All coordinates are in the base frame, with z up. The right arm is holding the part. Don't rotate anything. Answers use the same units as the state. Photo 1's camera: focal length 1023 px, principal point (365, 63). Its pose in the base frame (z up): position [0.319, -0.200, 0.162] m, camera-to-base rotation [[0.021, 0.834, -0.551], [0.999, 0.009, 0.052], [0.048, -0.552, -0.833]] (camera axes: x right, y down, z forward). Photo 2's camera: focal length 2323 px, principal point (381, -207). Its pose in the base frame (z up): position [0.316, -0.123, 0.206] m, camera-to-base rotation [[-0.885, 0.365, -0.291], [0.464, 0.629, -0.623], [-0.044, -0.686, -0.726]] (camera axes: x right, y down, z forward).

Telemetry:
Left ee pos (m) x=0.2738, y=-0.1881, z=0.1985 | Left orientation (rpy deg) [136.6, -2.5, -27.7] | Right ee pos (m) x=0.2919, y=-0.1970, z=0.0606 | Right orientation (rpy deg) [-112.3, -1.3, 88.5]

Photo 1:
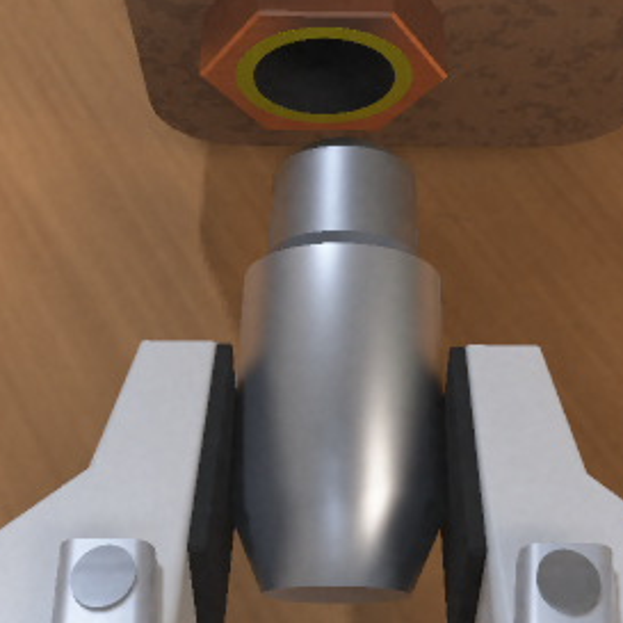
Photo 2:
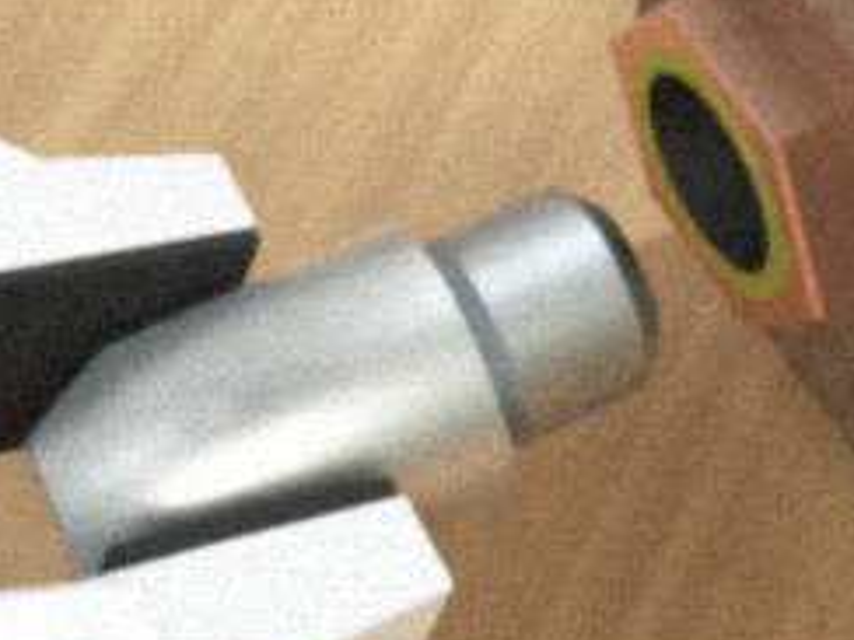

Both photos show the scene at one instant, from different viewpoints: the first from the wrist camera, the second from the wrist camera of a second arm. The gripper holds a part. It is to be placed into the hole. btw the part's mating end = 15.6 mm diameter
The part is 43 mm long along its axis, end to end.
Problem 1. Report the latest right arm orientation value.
[-112.3, -1.3, 88.5]

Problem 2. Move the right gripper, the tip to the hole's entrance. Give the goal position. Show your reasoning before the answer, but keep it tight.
Now at x=0.2919, y=-0.1970, z=0.0606
Move by x=-0.0085, y=-0.0023, z=0.0037
x: 0.2919 - 0.0085 = 0.2834
y: -0.1970 - 0.0023 = -0.1993
z: 0.0606 + 0.0037 = 0.0643
Answer: x=0.2834, y=-0.1993, z=0.0643
